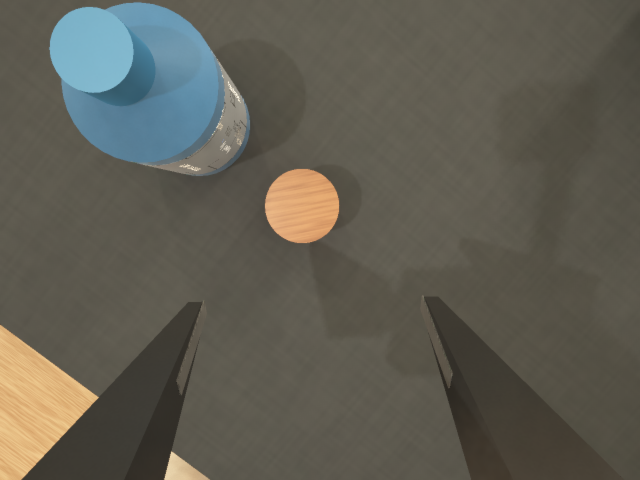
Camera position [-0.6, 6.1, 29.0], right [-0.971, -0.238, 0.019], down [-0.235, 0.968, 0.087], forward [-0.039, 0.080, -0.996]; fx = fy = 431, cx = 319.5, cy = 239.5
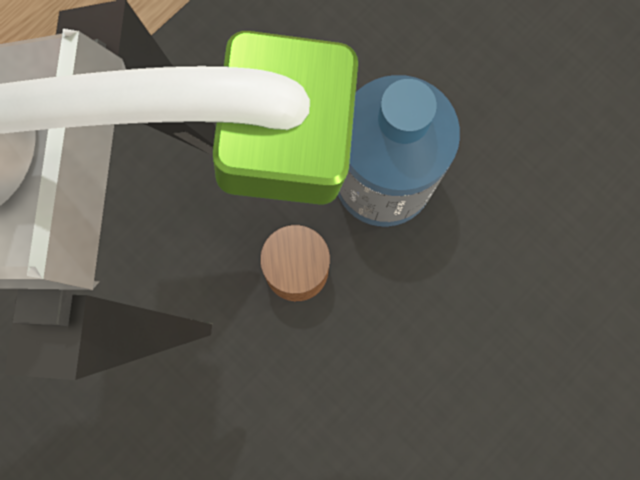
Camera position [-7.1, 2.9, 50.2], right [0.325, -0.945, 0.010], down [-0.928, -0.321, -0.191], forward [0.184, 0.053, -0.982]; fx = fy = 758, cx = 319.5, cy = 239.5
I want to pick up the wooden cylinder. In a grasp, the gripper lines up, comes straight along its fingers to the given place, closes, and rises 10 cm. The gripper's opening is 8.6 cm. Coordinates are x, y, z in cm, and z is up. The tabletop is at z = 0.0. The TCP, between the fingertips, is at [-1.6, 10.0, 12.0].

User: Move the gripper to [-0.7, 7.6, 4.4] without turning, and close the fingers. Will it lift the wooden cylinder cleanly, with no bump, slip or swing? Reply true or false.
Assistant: false
